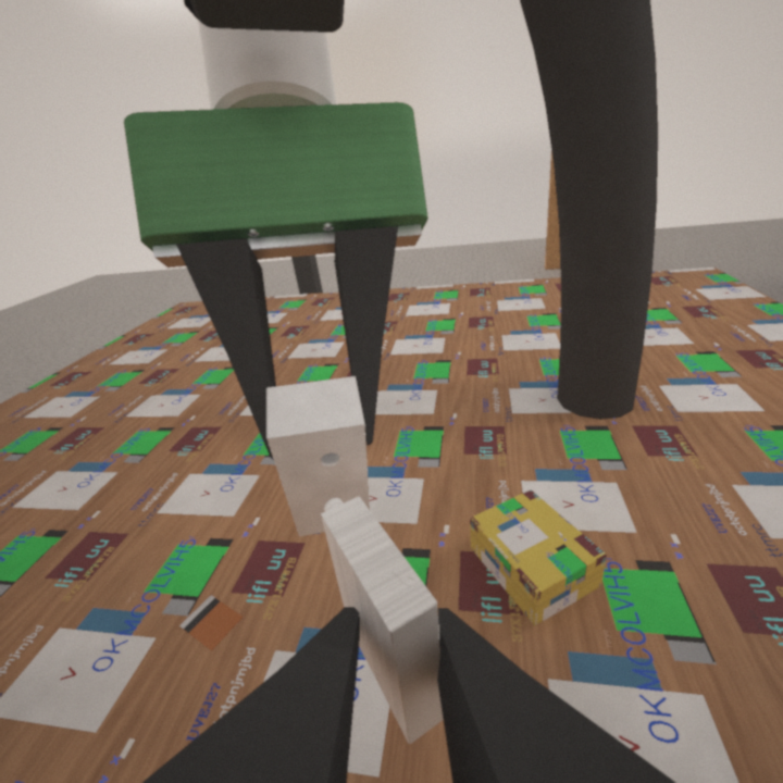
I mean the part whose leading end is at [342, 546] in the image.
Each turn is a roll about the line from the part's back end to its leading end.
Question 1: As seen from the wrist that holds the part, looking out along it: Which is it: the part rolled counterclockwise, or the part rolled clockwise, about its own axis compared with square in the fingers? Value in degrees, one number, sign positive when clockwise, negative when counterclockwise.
-8

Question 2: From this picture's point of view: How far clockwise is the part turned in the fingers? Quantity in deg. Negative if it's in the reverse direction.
-8
